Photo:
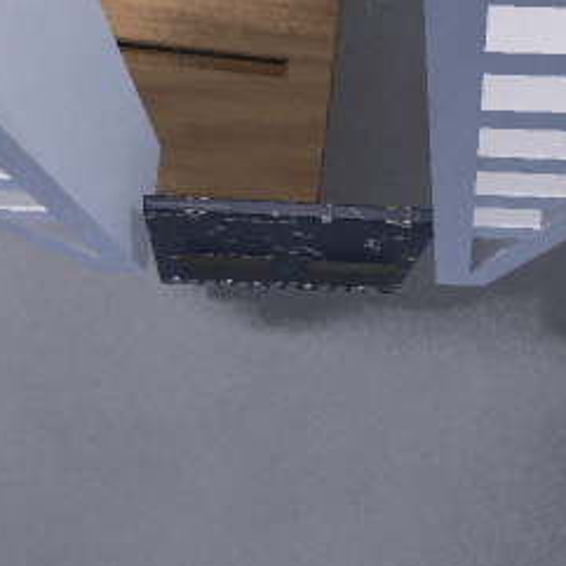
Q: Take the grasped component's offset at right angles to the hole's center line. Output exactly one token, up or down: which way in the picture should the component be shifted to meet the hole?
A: up

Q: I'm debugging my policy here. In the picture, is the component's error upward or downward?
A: Downward

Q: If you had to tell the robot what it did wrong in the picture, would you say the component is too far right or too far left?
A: I'd say it's too far right.

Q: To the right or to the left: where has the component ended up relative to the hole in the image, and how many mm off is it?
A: To the right, 14.4 mm

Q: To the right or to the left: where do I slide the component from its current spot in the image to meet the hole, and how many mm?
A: To the left, 14.4 mm

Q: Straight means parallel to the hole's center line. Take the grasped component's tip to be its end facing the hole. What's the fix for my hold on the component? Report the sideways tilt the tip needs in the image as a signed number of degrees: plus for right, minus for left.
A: 6°

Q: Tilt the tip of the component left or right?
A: Right

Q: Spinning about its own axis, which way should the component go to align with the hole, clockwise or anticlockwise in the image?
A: It should go clockwise.

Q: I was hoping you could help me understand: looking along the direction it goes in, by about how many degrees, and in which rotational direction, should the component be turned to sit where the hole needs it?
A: 4° clockwise

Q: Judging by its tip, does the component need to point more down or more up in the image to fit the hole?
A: up
